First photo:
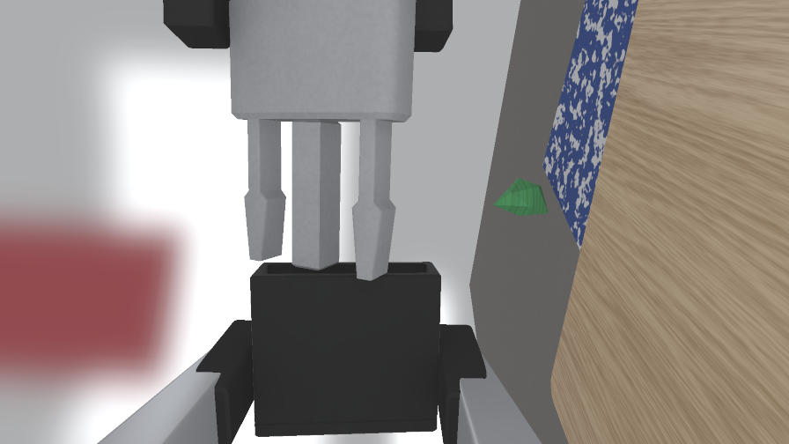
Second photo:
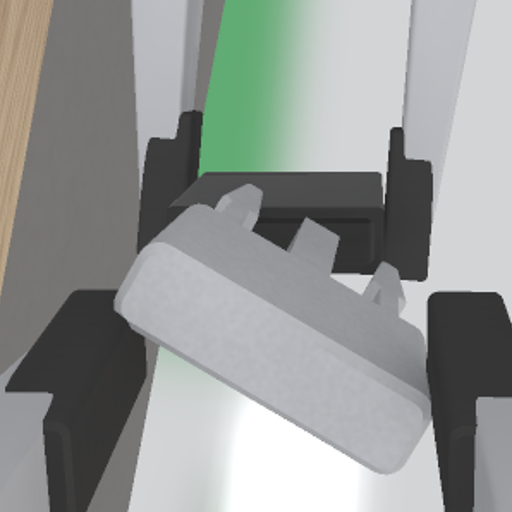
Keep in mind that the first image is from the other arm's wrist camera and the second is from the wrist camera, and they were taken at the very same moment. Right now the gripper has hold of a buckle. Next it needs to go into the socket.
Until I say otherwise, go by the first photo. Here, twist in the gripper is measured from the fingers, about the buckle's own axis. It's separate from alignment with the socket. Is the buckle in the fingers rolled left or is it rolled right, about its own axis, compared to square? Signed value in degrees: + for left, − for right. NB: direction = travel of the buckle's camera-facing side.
+30
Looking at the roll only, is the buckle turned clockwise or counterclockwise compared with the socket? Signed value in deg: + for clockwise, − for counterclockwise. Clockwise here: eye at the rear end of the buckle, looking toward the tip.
+30
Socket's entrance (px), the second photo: (274, 241)
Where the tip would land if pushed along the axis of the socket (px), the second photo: (312, 243)
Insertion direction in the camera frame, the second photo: [0.05, -0.07, 1.00]
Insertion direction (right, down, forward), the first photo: [-0.01, 0.99, 0.14]
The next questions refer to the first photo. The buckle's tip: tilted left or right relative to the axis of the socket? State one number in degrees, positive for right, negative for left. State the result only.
-1
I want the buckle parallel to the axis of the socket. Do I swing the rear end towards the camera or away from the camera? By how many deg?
Away, 1°
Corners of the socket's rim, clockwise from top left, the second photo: (176, 217), (373, 218), (373, 265), (177, 263)
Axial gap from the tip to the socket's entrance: 1 mm
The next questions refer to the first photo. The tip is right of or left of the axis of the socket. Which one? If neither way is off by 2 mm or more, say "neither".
Left
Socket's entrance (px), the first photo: (347, 268)
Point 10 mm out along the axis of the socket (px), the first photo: (347, 214)
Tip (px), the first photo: (316, 265)
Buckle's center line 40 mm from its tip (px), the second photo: (279, 336)
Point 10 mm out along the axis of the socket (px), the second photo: (266, 259)
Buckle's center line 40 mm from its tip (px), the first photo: (317, 37)
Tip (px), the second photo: (312, 244)
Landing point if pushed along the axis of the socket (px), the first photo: (316, 268)
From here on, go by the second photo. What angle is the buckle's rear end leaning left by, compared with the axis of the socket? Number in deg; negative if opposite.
+1
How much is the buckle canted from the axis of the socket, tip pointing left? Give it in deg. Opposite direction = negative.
-1
